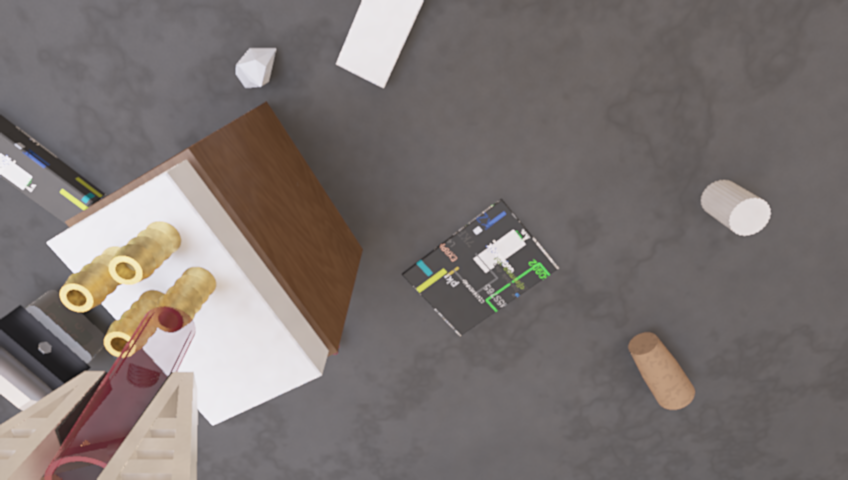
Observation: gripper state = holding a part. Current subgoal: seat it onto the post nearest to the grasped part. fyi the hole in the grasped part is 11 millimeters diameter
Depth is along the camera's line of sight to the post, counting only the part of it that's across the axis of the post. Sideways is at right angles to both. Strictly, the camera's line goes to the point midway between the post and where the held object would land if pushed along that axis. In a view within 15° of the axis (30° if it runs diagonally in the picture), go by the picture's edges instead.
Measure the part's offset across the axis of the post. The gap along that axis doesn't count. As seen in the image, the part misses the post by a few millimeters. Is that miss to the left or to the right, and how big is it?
To the right, 1 mm
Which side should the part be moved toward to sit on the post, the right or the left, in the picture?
left
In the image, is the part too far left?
No
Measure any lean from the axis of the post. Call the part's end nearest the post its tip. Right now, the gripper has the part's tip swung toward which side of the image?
Left
